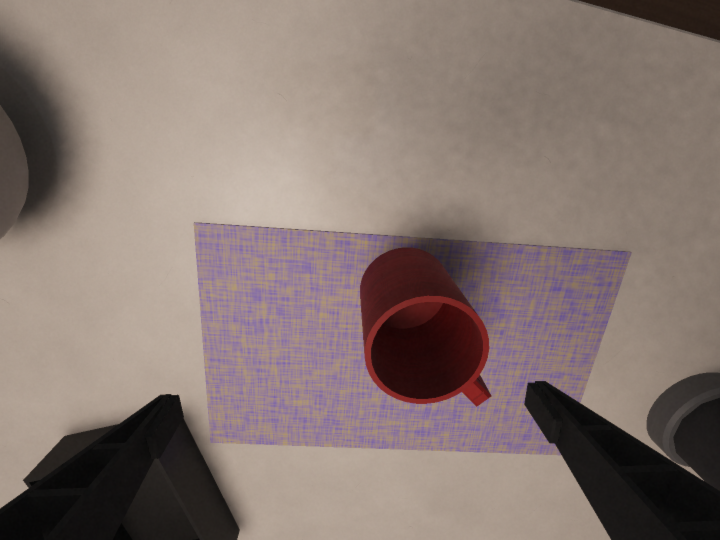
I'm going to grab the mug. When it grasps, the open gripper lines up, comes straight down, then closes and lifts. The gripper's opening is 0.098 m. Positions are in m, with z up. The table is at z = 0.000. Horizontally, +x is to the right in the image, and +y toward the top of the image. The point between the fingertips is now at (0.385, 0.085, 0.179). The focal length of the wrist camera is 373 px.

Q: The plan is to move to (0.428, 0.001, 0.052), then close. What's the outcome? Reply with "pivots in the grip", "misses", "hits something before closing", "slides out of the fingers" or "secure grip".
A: secure grip
